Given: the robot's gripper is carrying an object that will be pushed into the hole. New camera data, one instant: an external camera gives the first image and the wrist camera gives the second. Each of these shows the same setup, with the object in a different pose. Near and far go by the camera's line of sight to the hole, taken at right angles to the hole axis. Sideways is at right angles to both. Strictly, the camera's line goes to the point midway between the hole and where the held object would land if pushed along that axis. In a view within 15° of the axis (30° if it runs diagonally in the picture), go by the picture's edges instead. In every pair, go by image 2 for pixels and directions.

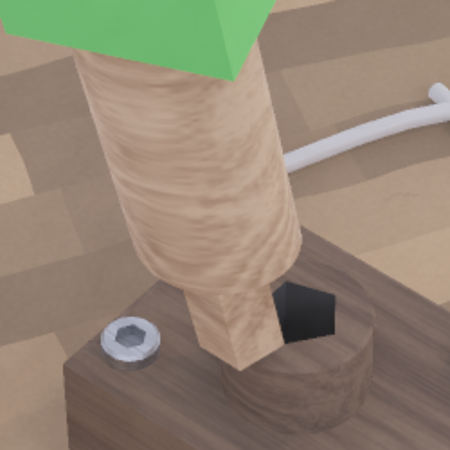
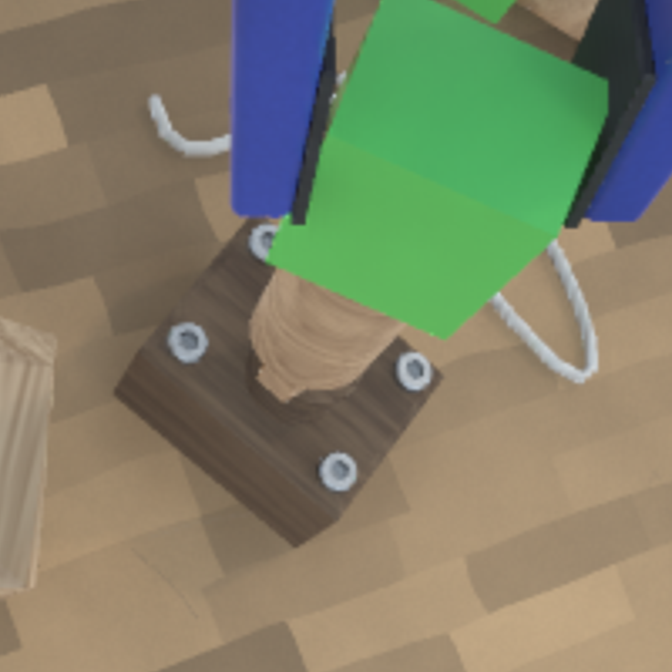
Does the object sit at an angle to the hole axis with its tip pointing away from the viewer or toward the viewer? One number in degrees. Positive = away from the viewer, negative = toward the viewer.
11
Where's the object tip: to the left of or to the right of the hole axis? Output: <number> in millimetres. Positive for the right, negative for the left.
-1.3
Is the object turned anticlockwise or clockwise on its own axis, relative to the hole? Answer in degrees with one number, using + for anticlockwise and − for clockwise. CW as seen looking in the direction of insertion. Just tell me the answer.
16
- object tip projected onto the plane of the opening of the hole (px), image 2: x=283, y=375

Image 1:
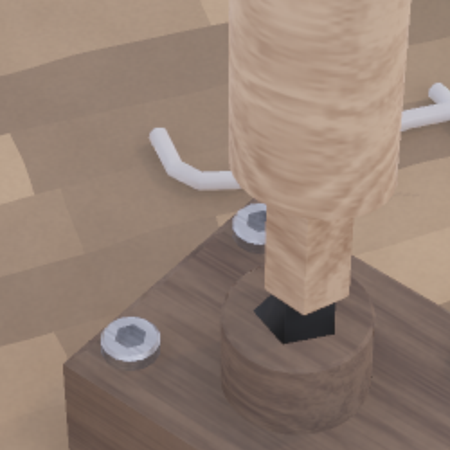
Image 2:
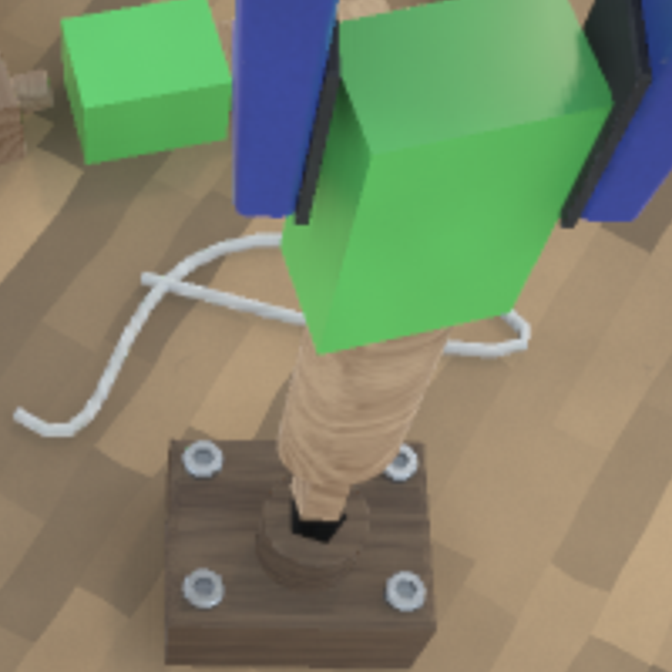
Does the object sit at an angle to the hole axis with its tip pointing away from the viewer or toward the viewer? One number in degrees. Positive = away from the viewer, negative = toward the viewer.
0
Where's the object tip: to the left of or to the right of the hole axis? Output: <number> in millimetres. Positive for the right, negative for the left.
-0.5
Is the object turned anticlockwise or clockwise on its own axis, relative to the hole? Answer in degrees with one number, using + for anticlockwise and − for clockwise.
15
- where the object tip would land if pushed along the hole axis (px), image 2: x=316, y=508

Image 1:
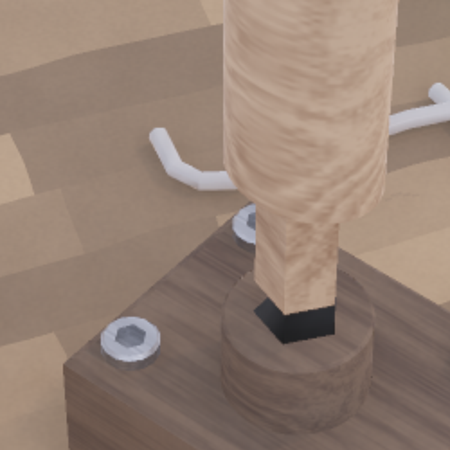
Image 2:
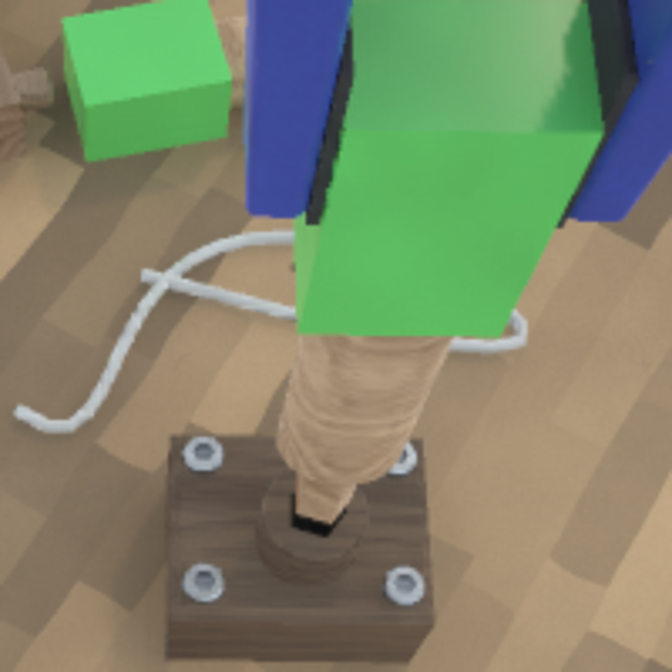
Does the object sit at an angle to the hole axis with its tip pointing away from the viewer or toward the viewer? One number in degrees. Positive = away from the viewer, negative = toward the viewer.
0
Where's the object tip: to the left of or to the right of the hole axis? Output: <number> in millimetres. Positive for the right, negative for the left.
0.0
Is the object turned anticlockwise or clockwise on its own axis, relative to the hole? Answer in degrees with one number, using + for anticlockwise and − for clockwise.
0
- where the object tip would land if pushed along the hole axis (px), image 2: x=315, y=511

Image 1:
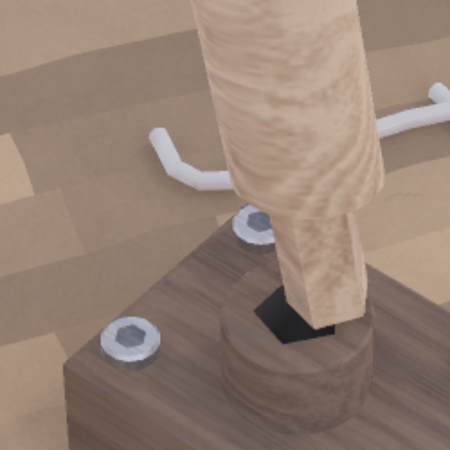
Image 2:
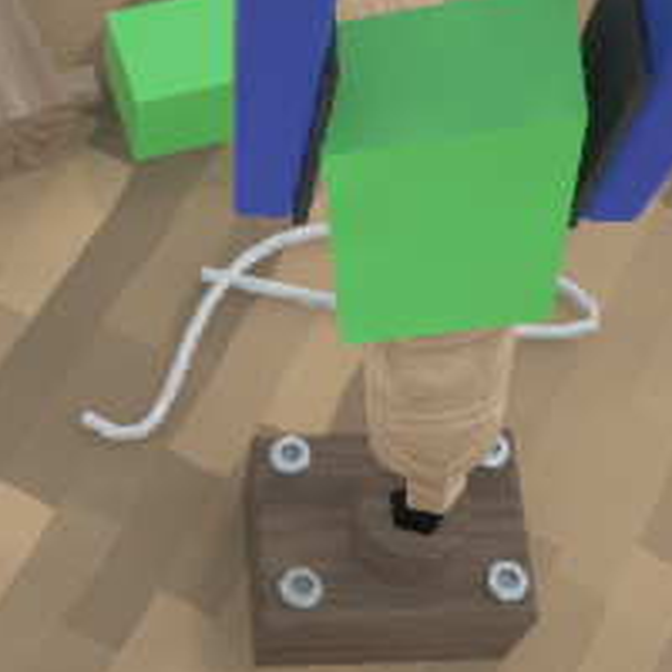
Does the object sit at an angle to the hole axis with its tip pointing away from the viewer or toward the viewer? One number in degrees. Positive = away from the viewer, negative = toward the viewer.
7
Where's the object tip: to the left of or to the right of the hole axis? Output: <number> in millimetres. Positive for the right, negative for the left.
0.7
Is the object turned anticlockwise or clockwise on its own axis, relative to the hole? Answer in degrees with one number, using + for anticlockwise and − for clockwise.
-3
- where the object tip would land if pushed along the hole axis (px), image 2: x=430, y=492

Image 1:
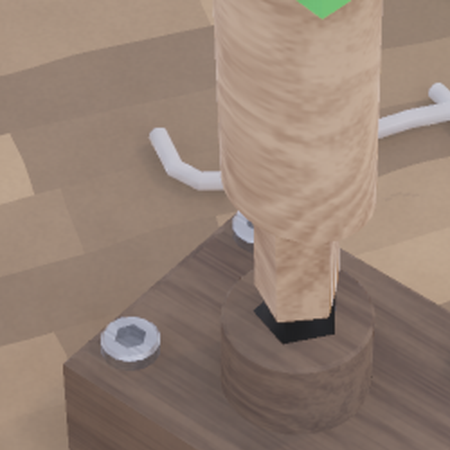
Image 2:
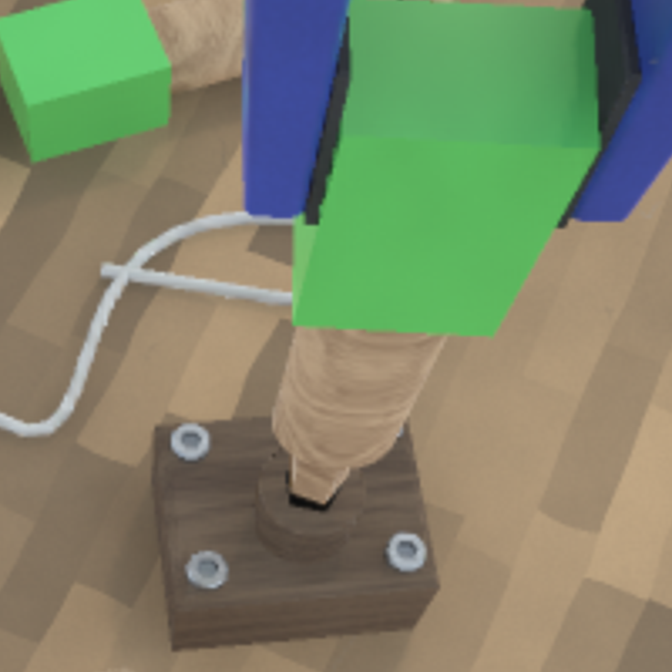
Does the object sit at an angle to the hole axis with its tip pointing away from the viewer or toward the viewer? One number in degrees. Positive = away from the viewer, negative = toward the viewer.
3
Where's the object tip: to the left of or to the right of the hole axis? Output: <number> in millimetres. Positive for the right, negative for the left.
-0.1
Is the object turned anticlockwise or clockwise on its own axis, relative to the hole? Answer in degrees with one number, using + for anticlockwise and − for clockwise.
-9
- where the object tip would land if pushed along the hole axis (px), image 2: x=311, y=486

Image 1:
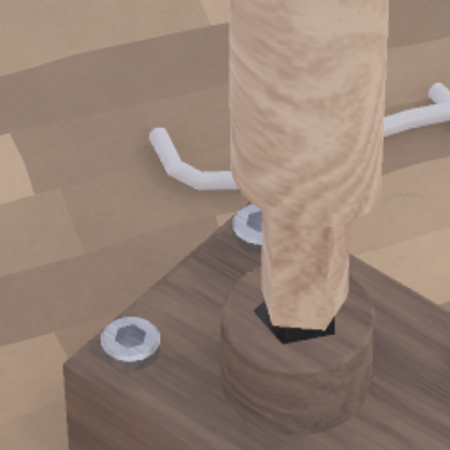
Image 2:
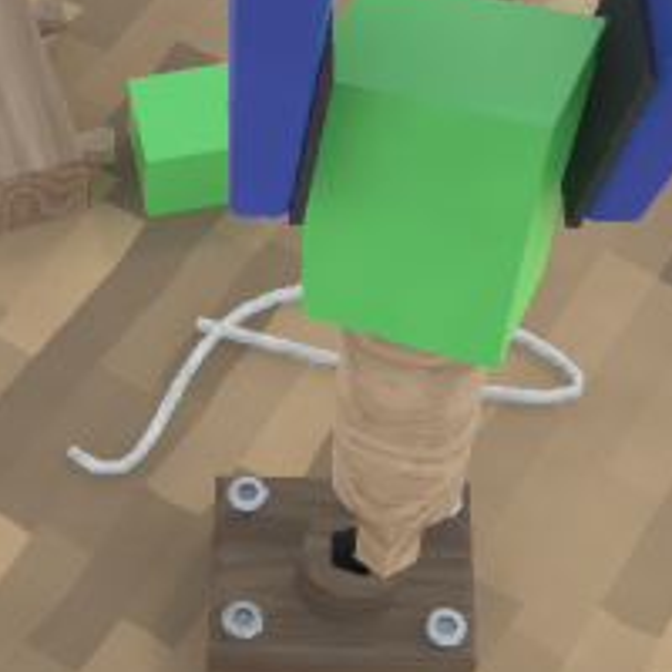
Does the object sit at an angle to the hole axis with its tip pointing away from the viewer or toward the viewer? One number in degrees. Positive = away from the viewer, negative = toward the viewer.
-3
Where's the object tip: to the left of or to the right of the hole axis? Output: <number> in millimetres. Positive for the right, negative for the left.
4.5
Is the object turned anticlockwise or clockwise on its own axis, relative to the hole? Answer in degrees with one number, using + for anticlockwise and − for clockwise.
-23
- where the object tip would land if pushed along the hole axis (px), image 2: x=378, y=573
